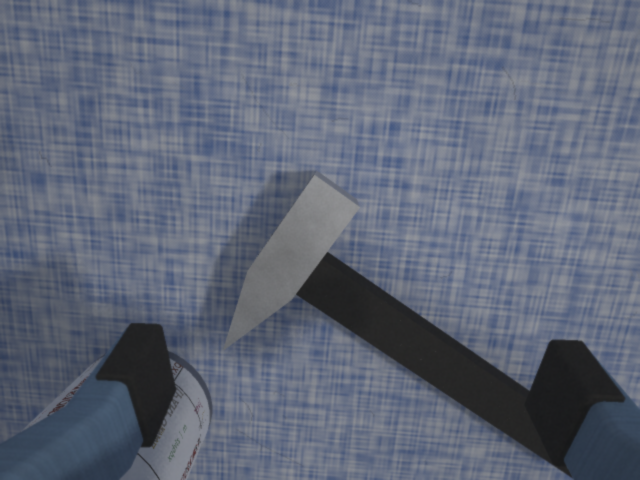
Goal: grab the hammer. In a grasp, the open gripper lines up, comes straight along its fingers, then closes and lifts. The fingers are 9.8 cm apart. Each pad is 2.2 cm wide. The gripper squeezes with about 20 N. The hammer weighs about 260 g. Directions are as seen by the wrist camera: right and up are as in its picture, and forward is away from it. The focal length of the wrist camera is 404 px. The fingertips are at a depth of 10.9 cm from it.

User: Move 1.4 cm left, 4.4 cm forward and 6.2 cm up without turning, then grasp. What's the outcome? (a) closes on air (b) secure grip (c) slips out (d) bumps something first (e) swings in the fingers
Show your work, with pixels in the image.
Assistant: Open fingertips: (177, 160) and (436, 168)
Their height above the table: 1.8 cm
Way in: clear.
The fingers overlap it by 0.6 cm from their tips.
They meet a corner or a slope.
That's too steep for friction to hold.
Answer: c

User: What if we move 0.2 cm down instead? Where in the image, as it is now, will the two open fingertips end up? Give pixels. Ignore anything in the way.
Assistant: (170, 365) and (535, 380)

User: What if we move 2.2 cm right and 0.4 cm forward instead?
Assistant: (252, 355) and (607, 369)

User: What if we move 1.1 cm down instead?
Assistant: (170, 397) and (535, 413)

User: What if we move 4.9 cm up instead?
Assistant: (170, 177) and (535, 189)

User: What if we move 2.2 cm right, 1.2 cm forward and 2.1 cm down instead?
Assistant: (257, 417) and (587, 431)

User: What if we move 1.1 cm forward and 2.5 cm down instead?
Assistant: (184, 430) and (514, 444)
